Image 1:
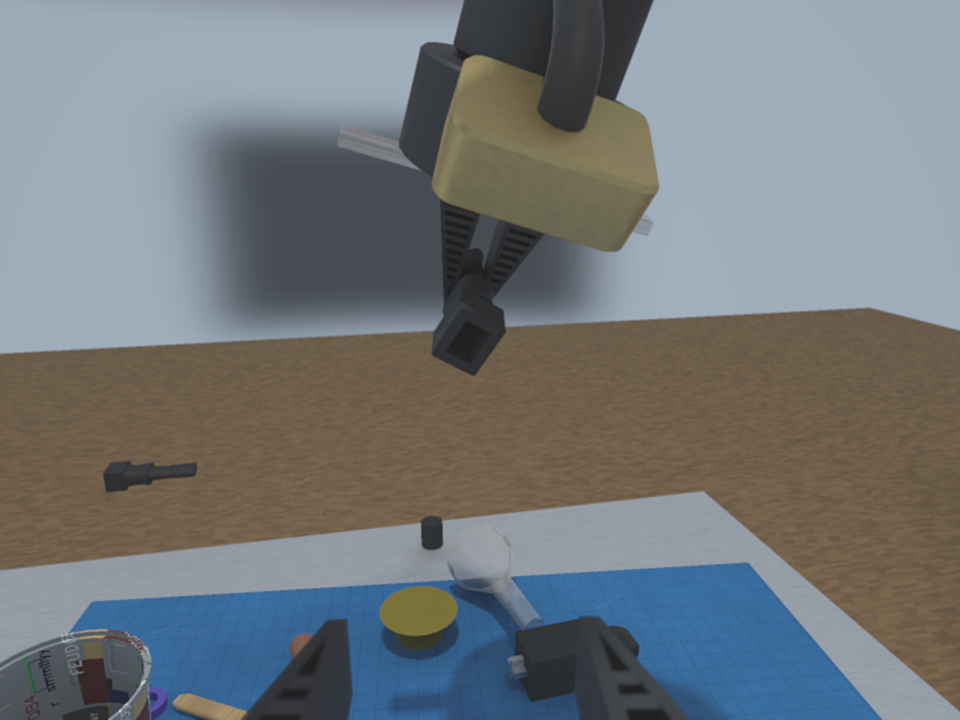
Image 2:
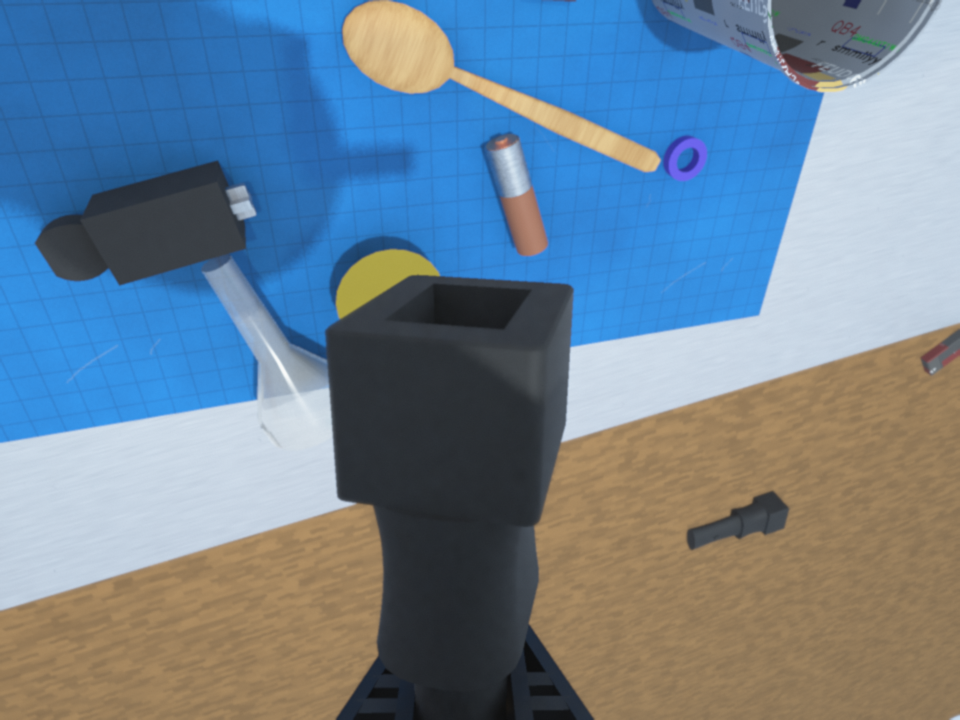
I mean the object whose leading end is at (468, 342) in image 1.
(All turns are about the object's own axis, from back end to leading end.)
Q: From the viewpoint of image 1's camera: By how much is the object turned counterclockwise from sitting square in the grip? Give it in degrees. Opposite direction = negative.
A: -14.7
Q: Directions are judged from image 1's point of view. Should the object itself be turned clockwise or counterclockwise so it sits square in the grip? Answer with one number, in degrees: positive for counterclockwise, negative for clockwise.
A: 14.7
